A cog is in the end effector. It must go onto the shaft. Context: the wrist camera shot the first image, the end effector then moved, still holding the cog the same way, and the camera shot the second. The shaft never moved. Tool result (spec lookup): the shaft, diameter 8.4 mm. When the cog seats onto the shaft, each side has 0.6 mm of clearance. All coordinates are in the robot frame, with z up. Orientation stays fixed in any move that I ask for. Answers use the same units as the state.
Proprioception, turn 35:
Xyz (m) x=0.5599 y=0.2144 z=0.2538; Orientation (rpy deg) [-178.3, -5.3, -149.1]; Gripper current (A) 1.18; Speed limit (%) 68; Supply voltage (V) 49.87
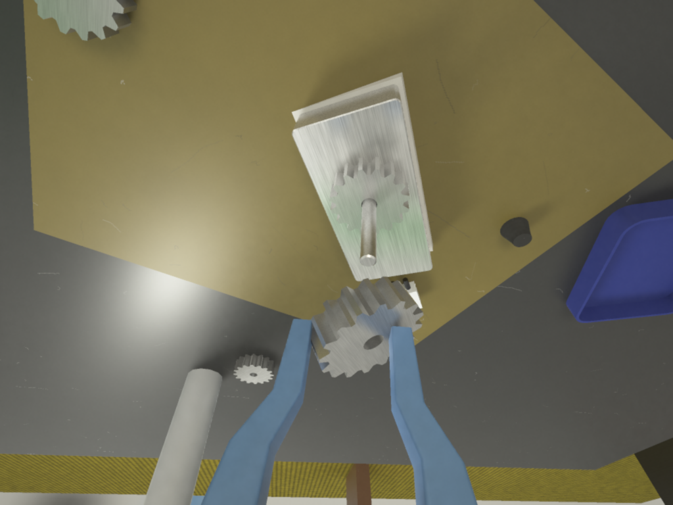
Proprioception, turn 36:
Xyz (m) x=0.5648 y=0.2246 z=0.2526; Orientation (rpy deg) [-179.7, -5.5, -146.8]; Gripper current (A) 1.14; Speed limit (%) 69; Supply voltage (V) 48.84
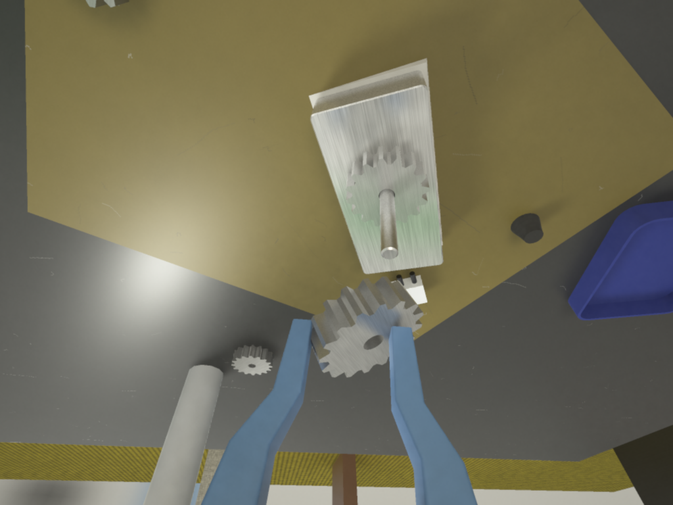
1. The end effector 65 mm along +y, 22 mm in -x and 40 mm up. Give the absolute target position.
x=0.5428 y=0.2896 z=0.2926
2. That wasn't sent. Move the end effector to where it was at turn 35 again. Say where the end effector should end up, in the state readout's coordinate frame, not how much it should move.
x=0.5599 y=0.2144 z=0.2538
